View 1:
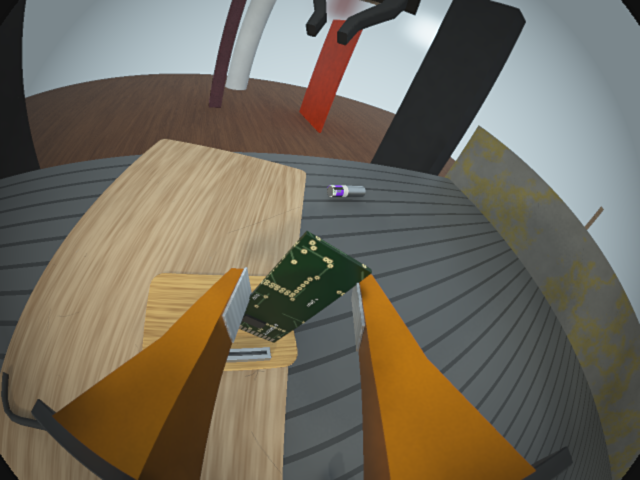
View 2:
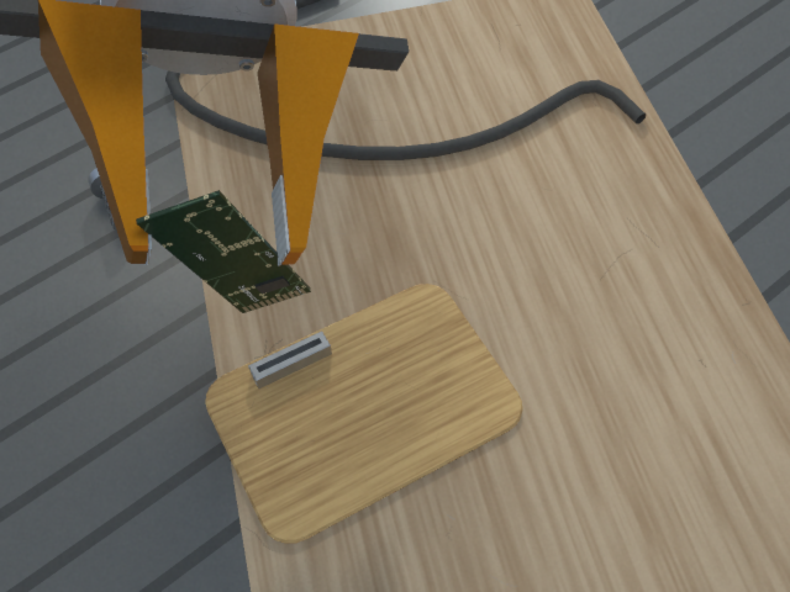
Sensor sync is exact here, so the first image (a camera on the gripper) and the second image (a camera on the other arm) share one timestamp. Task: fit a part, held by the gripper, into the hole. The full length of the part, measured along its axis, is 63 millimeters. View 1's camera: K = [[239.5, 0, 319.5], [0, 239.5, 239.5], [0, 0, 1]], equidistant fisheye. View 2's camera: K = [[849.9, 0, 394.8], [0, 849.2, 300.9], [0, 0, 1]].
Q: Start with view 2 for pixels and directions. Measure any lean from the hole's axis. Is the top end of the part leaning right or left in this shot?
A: Left.

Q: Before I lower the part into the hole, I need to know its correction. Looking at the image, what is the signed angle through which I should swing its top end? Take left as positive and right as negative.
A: -18°

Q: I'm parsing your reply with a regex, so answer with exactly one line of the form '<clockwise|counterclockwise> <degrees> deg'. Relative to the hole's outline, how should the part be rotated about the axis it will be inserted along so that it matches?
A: counterclockwise 19 deg

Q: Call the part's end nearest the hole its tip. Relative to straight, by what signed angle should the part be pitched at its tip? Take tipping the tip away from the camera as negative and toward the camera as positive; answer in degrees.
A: +4°

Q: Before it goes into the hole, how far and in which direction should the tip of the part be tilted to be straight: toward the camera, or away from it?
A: 4° toward the camera
